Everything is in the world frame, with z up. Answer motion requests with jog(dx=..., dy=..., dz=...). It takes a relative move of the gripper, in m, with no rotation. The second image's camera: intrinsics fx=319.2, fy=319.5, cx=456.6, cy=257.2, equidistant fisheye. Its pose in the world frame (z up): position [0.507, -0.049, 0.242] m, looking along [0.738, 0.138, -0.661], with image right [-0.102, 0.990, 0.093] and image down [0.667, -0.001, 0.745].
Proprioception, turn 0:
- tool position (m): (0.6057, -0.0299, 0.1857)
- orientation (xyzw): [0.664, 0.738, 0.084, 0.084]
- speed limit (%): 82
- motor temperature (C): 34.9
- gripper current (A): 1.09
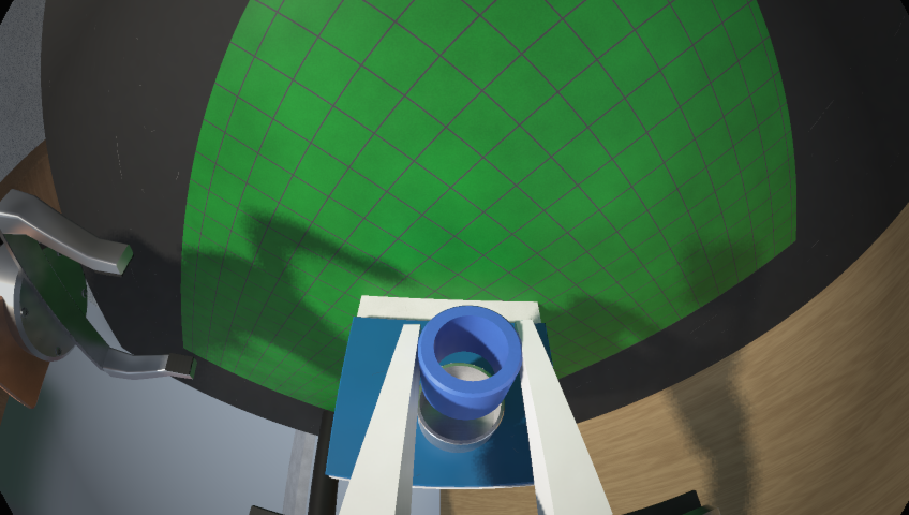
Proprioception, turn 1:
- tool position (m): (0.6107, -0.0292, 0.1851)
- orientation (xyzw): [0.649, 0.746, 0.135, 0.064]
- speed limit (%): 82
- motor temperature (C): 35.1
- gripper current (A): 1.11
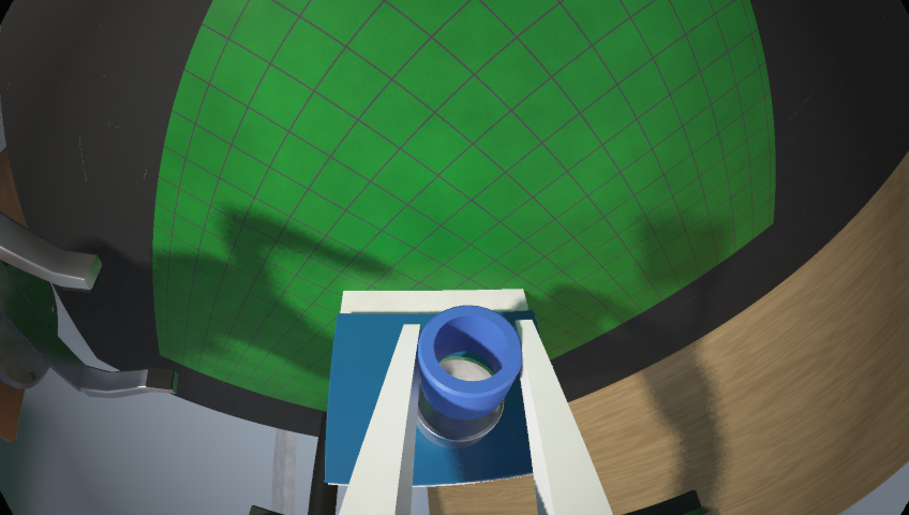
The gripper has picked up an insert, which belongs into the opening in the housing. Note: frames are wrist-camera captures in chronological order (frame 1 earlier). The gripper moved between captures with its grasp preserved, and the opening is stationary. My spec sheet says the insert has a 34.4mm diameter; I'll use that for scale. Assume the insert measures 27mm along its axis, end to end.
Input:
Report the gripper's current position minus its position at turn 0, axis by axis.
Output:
(0.0050, 0.0007, -0.0006)
